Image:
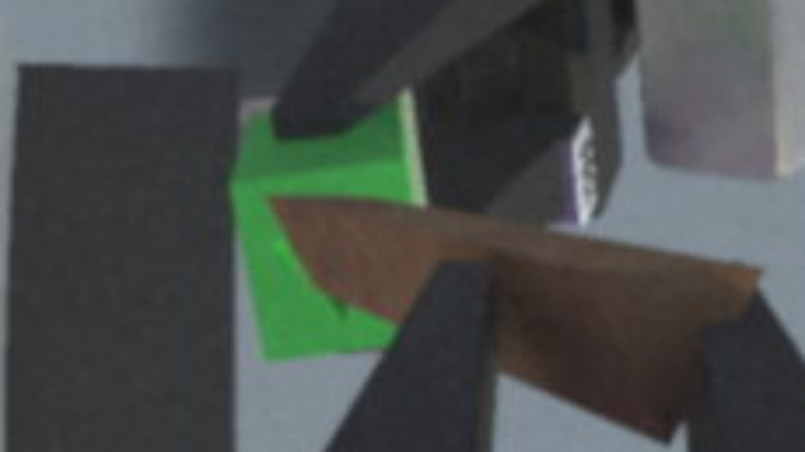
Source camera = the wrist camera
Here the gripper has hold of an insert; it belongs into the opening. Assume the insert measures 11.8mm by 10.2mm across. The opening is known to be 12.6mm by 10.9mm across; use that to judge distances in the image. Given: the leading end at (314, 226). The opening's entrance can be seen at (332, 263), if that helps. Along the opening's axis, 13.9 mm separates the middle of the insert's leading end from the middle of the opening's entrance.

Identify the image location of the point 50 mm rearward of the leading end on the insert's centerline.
(487, 275)
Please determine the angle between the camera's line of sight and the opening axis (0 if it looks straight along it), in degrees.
20°
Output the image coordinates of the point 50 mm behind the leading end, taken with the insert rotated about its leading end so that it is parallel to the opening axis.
(294, 434)
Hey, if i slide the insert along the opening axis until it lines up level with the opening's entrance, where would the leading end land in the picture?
(318, 189)
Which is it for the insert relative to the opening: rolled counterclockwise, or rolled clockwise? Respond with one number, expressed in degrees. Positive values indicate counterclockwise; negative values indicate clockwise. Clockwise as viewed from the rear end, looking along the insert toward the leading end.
-12
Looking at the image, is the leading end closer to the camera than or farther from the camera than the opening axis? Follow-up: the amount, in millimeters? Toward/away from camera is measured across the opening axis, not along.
Closer, 9.0 mm
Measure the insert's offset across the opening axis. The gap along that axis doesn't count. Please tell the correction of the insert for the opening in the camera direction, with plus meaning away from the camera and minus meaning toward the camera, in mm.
+9.0 mm
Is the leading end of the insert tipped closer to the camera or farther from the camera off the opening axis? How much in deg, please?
Farther, 15°
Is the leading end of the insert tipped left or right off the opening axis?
Left
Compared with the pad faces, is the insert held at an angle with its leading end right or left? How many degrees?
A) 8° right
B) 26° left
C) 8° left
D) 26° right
B
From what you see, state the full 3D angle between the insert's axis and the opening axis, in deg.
21°
